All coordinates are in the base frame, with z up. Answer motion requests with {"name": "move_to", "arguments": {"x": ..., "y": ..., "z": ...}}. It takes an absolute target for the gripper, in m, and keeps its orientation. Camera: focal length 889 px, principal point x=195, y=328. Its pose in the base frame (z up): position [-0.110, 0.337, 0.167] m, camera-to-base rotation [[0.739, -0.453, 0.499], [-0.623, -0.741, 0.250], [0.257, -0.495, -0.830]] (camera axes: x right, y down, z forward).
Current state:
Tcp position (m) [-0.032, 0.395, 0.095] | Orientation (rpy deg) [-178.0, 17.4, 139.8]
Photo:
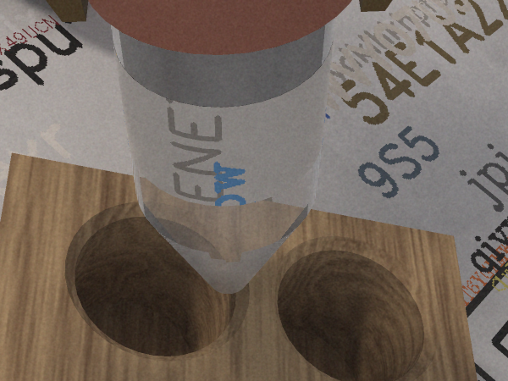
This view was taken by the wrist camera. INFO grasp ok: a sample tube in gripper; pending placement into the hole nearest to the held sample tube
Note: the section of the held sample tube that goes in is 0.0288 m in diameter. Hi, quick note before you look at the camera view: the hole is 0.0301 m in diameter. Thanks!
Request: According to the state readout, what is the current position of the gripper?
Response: [-0.032, 0.395, 0.095]

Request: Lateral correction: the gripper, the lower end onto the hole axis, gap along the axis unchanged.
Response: {"name": "move_to", "arguments": {"x": -0.042, "y": 0.402, "z": 0.095}}

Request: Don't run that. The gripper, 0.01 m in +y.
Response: {"name": "move_to", "arguments": {"x": -0.032, "y": 0.405, "z": 0.095}}
